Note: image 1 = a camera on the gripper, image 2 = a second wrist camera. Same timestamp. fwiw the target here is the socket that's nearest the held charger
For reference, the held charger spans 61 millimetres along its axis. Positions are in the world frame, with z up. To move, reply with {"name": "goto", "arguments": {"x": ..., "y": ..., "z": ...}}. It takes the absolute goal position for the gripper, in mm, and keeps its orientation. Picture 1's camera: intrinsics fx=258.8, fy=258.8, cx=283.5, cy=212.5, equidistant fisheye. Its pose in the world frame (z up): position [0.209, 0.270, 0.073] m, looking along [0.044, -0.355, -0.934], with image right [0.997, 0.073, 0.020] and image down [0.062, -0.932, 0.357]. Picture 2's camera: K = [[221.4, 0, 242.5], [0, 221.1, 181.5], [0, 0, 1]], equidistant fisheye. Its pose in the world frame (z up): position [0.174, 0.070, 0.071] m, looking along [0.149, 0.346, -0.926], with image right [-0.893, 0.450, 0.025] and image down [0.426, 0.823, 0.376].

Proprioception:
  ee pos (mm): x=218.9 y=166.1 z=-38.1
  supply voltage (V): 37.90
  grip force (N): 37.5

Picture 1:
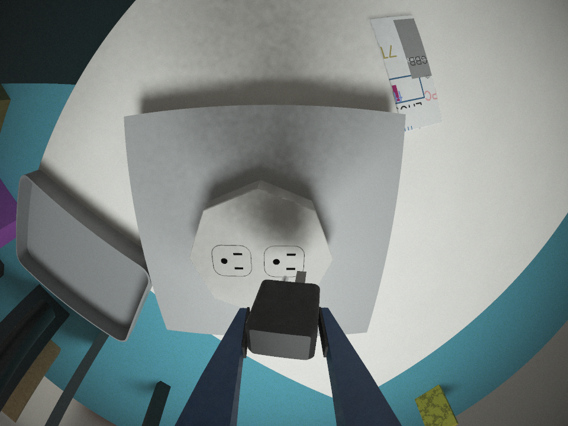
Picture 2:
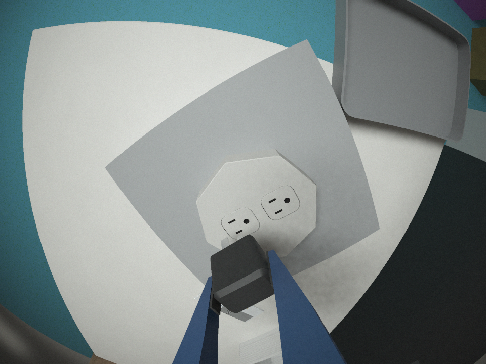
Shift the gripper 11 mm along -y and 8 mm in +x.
{"name": "goto", "arguments": {"x": 226.9, "y": 155.1, "z": -38.1}}
